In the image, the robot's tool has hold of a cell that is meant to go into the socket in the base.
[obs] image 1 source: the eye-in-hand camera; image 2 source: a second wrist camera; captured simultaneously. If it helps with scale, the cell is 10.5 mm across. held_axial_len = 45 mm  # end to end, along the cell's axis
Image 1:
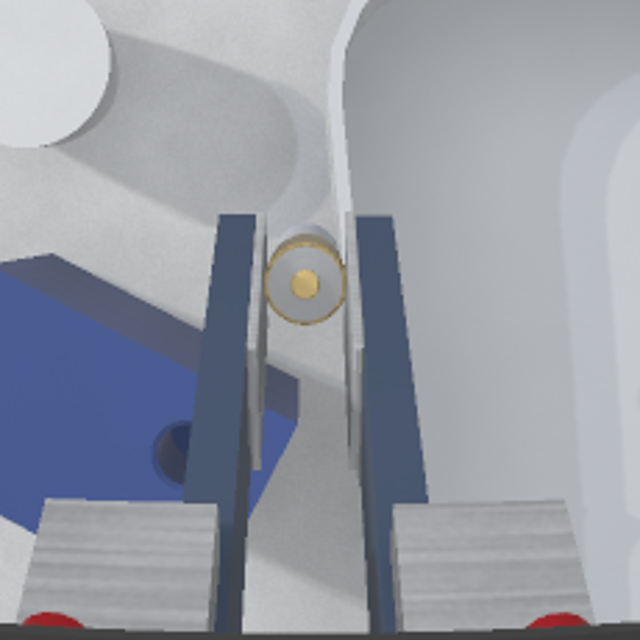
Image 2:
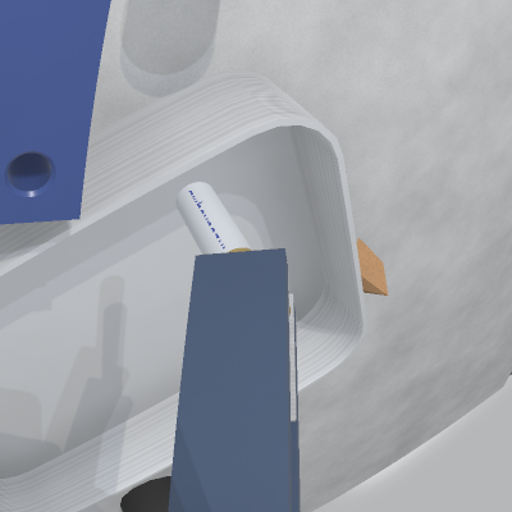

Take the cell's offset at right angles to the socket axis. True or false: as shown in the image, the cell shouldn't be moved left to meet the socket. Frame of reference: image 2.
False

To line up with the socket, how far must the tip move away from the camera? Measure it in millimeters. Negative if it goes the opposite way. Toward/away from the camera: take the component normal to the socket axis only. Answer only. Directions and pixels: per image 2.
-22

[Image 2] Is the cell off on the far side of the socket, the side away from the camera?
Yes
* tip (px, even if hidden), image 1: (306, 255)
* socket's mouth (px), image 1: (188, 456)
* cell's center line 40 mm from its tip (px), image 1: (305, 280)
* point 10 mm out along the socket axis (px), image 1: (182, 469)
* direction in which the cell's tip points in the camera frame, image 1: [-0.02, -0.01, 1.00]
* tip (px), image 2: (194, 197)
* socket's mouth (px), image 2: (30, 174)
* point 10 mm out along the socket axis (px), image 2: (36, 197)
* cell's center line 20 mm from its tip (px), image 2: (223, 247)
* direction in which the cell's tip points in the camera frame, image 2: [-0.44, -0.58, 0.68]
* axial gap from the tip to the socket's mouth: 10 mm
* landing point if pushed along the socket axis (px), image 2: (180, 177)
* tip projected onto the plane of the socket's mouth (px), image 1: (306, 253)

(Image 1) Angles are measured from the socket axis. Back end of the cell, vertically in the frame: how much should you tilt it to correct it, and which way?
2°, up
